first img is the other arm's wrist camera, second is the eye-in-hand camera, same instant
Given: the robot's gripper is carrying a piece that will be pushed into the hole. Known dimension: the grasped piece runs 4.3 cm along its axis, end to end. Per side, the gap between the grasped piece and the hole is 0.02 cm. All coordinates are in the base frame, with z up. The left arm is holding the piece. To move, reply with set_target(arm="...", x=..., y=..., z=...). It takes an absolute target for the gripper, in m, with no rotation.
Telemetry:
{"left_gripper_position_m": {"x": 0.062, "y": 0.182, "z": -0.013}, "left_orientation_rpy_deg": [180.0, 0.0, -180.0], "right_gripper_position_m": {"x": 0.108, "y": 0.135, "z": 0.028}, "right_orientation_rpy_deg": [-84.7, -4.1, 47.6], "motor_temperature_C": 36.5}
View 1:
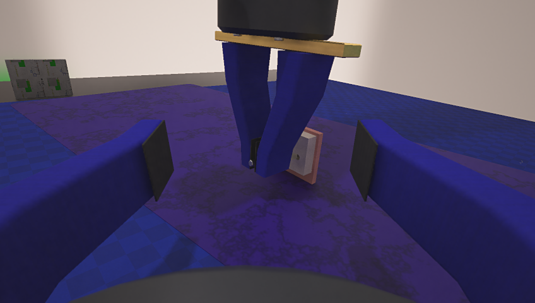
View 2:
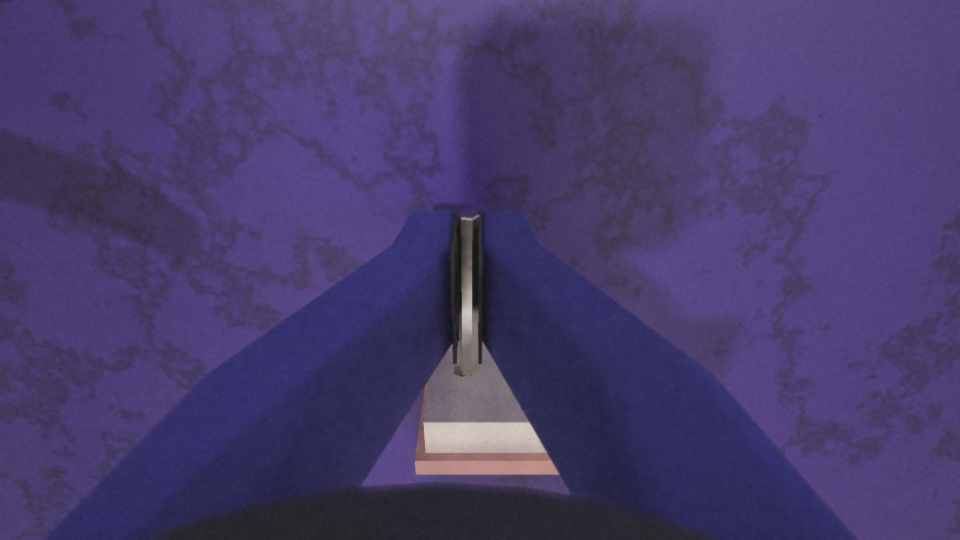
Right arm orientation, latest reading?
[-84.7, -4.1, 47.6]
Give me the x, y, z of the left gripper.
{"x": 0.062, "y": 0.182, "z": -0.013}
